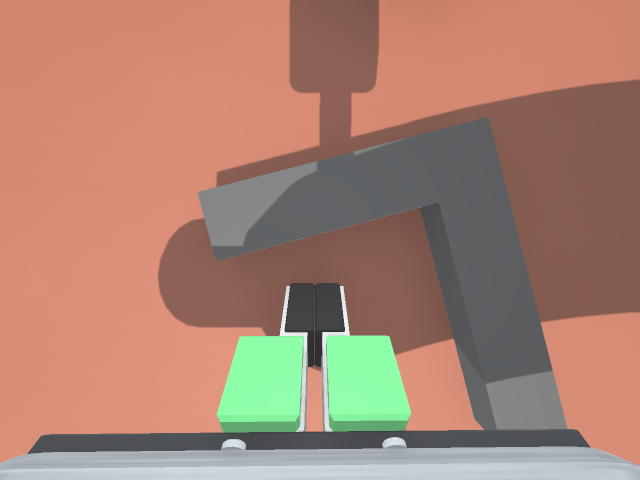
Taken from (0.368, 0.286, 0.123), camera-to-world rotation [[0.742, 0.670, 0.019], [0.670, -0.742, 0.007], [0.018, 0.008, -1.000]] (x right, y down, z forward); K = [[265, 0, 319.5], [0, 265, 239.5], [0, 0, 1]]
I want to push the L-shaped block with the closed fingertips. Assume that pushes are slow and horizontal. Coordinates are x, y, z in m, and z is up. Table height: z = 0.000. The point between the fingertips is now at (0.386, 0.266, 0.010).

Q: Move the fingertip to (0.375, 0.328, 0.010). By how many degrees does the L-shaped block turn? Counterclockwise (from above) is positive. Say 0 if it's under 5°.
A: -21
